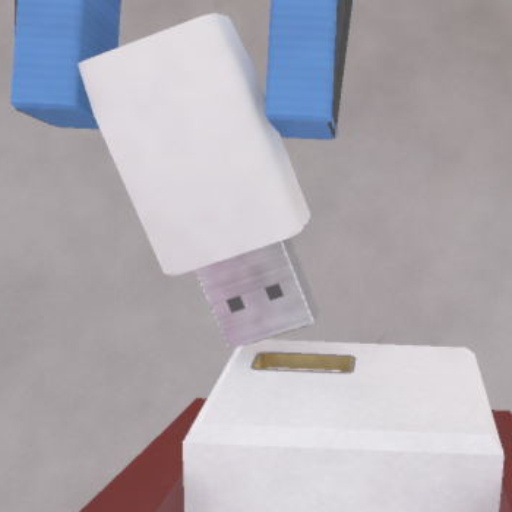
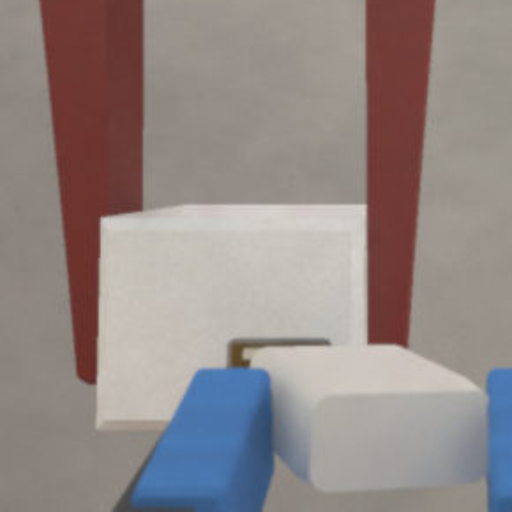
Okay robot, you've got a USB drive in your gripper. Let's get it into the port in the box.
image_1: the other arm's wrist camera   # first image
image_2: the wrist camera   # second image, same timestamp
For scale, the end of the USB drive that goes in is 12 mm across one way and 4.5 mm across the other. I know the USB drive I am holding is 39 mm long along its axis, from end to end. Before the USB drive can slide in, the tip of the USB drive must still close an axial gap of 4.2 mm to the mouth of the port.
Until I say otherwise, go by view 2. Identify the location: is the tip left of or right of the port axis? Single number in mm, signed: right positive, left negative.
3.9

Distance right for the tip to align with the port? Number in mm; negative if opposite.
-3.9

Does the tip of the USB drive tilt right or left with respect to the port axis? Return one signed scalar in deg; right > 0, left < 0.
-22

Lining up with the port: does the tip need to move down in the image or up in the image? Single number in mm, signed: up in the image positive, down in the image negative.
0.0

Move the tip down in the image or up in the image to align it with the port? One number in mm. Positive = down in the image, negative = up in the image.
0.0

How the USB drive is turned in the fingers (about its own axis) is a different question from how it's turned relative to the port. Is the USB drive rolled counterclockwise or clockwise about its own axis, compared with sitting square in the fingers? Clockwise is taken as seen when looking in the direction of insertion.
clockwise

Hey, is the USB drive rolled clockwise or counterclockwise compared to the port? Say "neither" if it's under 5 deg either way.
neither
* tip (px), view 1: [275, 331]
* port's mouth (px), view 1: [304, 362]
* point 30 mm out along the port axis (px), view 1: [308, 135]
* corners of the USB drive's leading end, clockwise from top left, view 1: [237, 337], [320, 311], [315, 324], [228, 351]
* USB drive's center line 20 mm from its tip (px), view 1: [216, 189]
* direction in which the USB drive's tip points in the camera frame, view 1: [0.33, 0.92, 0.22]
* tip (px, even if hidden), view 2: [304, 368]
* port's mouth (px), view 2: [279, 362]
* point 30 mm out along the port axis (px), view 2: [229, 415]
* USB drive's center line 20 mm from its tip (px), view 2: [348, 399]
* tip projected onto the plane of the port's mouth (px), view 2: [309, 362]
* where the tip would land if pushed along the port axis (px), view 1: [275, 361]
